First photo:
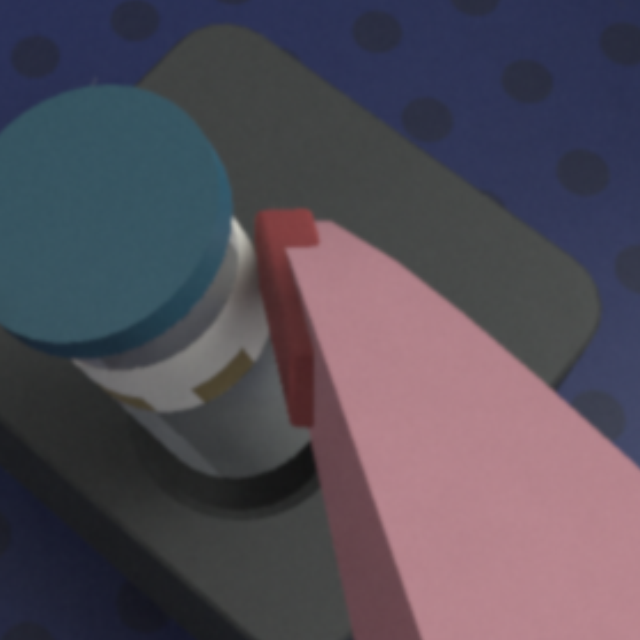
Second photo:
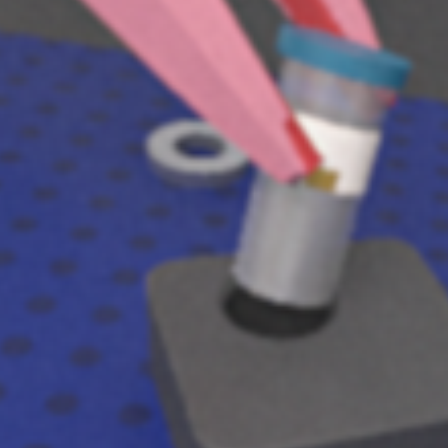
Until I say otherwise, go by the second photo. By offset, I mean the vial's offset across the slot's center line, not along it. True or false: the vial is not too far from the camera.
True
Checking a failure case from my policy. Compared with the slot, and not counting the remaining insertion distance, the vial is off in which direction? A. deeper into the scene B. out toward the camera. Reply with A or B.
B
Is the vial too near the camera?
Yes
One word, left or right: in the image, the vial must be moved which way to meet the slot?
left
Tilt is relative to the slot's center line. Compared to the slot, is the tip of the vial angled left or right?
Left.
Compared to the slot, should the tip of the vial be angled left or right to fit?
Right.
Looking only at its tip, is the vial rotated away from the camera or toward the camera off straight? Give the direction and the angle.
Toward the camera, 16°
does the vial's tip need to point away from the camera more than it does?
yes
